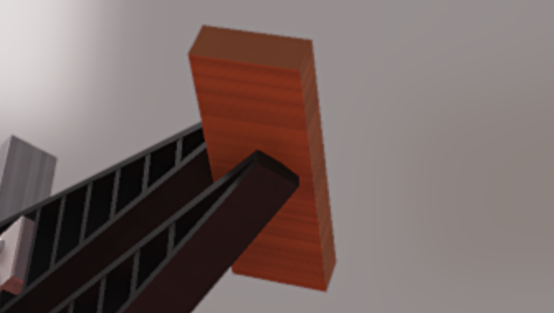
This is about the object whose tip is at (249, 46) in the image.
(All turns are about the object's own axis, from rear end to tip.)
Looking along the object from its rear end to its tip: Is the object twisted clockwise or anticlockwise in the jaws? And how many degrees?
17.0° anticlockwise

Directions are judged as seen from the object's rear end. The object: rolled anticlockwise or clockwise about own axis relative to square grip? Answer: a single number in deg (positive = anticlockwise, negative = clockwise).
+17.0
